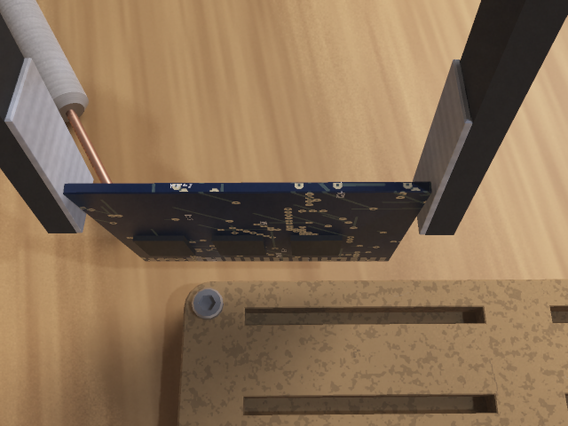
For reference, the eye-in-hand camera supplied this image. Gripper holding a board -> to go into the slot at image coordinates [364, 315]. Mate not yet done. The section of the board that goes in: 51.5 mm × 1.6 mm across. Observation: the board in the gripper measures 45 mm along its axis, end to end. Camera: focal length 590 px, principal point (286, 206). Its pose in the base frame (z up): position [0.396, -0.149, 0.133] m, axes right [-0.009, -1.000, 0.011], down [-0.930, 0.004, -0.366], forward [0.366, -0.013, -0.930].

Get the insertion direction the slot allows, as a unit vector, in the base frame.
[0.00, 0.00, -1.00]
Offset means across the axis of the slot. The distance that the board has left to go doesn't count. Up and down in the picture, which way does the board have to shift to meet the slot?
Down
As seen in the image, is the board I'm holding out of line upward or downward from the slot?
upward
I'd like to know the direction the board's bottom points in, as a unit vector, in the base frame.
[0.07, -0.04, -1.00]
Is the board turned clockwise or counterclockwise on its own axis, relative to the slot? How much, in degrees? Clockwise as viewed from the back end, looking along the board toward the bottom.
1° clockwise
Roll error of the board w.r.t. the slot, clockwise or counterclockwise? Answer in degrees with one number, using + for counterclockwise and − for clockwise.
-1
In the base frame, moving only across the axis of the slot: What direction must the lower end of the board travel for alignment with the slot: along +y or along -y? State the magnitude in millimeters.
21.8 mm -y
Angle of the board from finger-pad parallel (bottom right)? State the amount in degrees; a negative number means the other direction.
2
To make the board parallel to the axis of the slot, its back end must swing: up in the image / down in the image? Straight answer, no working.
up
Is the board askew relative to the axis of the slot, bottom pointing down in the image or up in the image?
up
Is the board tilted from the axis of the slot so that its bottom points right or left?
right
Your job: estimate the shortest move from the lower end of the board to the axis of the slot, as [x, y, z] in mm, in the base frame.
[-10.3, -21.8, 0.0]
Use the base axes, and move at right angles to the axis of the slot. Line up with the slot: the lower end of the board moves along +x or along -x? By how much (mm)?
10.3 mm -x
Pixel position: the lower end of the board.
(266, 257)
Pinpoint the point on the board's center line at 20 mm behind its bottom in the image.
(259, 233)
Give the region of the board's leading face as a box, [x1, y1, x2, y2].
[148, 253, 385, 261]
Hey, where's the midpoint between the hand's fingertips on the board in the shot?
(251, 206)
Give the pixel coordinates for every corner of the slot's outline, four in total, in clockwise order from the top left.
(244, 308), (483, 306), (485, 323), (244, 324)
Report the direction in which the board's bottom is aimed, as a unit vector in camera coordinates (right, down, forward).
[0.03, 0.30, 0.95]
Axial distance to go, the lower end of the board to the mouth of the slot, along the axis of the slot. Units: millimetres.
Unclear from nearly end-on: roughly 4 to 19 mm. A look from the side would settle it.
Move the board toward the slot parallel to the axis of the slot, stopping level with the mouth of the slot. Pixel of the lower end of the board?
(267, 271)
